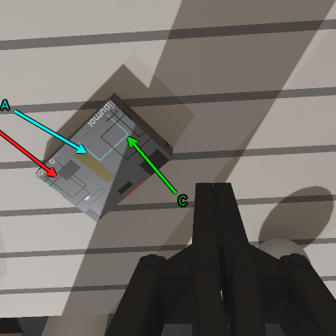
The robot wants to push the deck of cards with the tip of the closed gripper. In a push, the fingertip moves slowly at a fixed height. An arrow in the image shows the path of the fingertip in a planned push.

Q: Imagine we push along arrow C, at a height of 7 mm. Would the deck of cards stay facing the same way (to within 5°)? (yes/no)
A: no
